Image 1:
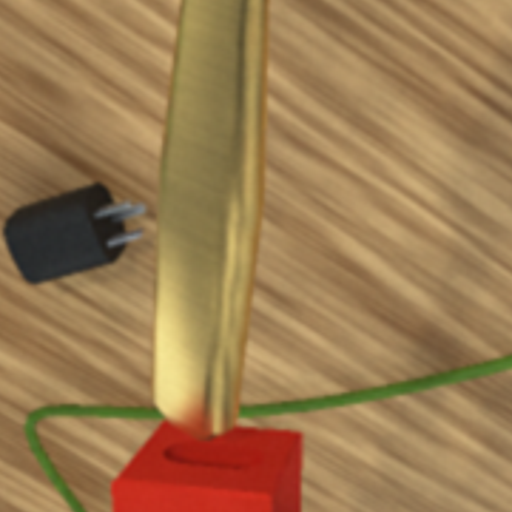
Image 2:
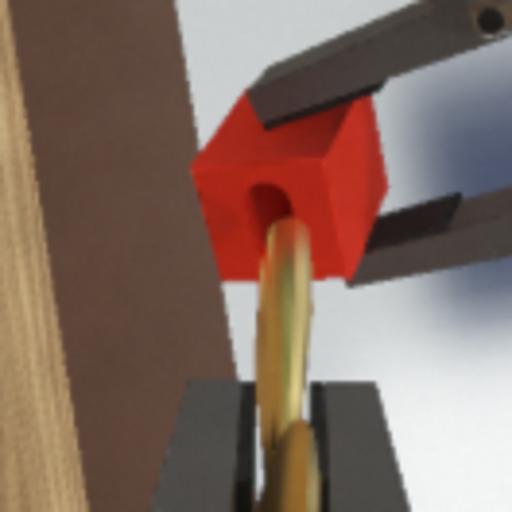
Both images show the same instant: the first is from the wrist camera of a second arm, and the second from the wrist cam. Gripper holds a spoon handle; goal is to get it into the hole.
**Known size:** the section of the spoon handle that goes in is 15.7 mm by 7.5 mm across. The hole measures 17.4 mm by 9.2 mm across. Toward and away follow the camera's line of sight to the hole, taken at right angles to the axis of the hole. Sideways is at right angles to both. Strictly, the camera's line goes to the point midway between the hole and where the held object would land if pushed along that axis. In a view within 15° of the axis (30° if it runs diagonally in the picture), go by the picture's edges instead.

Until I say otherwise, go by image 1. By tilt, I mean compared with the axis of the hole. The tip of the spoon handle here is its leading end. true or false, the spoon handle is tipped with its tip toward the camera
false
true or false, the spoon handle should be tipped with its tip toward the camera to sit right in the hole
true
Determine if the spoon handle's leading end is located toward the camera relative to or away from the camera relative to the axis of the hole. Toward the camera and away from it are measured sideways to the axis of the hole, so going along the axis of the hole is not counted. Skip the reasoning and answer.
Toward
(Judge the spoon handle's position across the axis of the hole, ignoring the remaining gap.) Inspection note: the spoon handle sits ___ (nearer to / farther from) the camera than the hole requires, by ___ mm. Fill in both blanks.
Nearer to, 2.9 mm
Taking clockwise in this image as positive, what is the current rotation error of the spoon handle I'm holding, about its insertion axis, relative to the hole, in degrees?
+23°
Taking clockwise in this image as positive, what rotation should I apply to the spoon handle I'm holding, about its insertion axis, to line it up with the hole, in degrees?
-23°
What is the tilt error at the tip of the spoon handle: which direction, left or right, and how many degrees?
Left, 5°
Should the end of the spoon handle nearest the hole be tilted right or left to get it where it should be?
right
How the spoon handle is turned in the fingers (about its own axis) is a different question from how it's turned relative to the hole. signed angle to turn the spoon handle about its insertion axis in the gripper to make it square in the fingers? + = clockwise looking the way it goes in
-12°
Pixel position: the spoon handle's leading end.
(192, 424)
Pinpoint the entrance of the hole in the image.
(213, 454)
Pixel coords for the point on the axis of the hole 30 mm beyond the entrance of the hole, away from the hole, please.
(209, 278)
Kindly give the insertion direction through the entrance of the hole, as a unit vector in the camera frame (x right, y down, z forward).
[0.02, 0.90, 0.43]
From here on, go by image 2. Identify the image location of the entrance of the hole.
(272, 222)
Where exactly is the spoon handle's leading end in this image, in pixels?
(284, 251)
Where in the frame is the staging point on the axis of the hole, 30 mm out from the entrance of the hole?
(225, 309)
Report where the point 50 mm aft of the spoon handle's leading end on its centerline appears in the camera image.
(282, 358)
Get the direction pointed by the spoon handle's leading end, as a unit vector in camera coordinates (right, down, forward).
[0.01, -0.35, 0.94]
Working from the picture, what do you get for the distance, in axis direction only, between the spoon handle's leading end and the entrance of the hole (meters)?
0.0069 m
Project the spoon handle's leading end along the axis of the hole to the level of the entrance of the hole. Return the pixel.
(293, 233)
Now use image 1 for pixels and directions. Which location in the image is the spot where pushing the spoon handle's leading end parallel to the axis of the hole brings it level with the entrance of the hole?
(193, 462)
